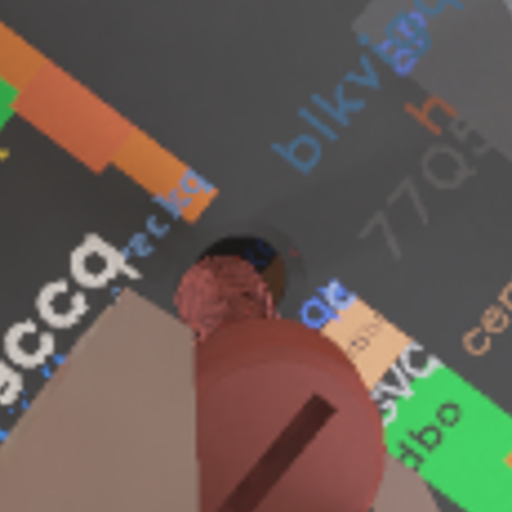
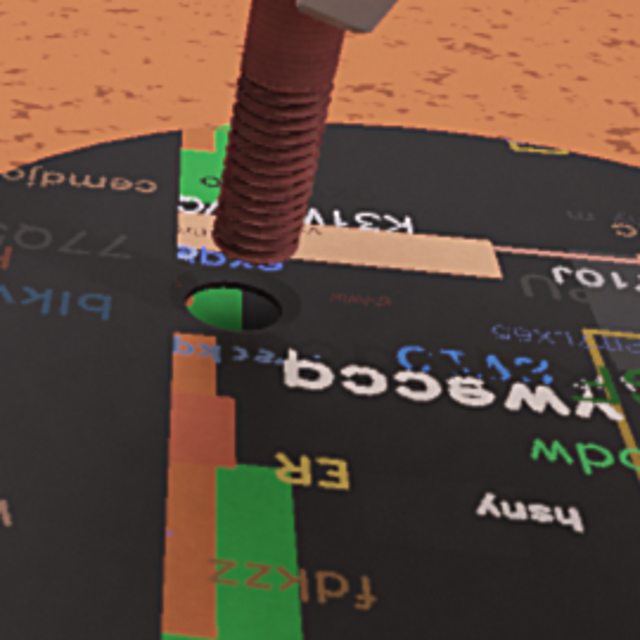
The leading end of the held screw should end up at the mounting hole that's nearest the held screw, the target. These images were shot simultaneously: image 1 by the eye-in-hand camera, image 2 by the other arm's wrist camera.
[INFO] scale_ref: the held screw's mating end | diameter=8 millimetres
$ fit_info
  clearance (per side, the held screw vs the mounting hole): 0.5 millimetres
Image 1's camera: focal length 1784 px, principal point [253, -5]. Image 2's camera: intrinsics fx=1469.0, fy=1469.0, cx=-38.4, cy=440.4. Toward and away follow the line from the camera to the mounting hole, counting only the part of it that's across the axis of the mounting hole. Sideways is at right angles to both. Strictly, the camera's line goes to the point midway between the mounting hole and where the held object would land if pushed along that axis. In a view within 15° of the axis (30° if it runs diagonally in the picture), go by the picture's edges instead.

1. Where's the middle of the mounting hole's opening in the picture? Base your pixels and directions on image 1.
[240, 285]

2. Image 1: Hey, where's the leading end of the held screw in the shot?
[221, 298]

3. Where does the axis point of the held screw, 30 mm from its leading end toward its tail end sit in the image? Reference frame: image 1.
[266, 429]

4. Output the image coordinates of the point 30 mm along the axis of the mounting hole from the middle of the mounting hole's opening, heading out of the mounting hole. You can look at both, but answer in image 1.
[318, 425]

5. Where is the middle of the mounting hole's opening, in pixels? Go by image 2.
[234, 298]

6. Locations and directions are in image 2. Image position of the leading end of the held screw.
[254, 241]

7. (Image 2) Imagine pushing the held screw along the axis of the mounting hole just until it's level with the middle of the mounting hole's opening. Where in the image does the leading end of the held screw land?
[241, 319]

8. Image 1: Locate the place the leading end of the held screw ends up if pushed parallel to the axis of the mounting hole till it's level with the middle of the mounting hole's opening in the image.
[205, 266]

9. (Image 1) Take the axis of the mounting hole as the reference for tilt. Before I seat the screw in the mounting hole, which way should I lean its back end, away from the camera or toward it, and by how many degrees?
Away from the camera, by 5.1 degrees.

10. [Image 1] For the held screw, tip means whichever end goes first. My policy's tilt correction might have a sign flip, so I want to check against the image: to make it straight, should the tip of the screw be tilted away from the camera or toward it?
The tip should be tilted toward the camera.

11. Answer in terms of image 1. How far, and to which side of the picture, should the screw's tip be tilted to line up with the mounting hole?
2.7° to the left

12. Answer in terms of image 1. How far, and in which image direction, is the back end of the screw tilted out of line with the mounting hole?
2.7° to the left

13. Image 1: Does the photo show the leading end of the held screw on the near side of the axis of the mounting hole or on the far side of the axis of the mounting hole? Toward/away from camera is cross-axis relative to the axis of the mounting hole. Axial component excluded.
Near side

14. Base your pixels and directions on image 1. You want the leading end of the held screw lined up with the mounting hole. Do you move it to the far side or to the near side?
Far side

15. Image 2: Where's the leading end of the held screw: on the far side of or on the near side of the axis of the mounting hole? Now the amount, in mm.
Near side, 3.7 mm
